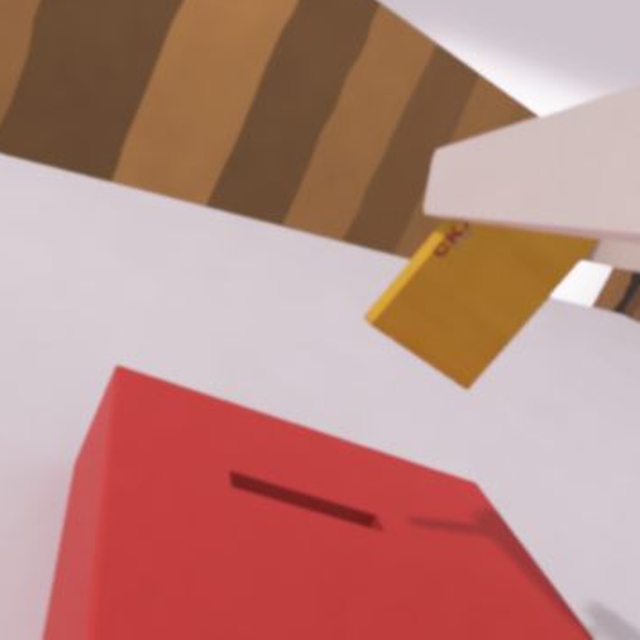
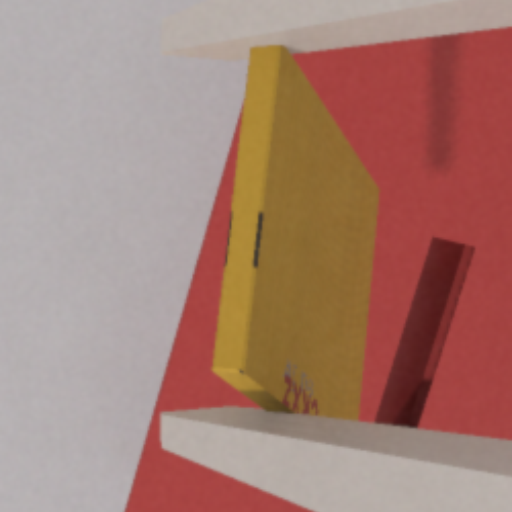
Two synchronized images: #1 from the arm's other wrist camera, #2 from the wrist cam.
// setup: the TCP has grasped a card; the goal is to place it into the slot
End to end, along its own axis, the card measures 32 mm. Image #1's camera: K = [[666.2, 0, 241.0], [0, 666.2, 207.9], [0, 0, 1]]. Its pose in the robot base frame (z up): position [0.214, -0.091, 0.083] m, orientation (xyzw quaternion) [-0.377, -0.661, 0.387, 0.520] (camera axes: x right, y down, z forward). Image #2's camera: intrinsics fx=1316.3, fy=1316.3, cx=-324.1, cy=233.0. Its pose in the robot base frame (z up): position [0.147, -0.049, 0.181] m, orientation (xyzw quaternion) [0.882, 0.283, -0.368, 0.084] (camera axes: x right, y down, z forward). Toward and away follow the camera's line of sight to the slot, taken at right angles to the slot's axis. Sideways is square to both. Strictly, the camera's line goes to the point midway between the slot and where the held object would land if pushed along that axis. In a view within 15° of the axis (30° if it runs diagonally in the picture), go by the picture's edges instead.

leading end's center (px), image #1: (417, 356)
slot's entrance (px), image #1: (307, 501)
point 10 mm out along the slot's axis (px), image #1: (334, 446)
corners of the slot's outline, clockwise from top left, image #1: (228, 470), (376, 515), (385, 532), (231, 486)
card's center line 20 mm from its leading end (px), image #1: (508, 250)
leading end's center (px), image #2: (354, 321)
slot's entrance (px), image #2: (415, 362)
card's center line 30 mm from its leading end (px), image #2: (255, 210)
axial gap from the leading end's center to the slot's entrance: 28.1 mm
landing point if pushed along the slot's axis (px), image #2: (445, 324)
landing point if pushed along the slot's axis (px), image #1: (336, 516)
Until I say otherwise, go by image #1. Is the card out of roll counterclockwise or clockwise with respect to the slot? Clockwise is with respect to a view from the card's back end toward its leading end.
counterclockwise
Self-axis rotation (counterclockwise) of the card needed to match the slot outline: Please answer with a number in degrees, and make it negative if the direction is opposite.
-15
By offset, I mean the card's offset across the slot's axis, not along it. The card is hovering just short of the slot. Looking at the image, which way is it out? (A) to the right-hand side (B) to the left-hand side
A
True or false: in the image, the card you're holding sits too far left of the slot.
False
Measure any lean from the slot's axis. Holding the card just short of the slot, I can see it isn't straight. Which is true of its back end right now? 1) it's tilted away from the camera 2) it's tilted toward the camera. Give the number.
1
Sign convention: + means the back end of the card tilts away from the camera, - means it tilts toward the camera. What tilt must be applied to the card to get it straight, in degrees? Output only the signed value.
-7
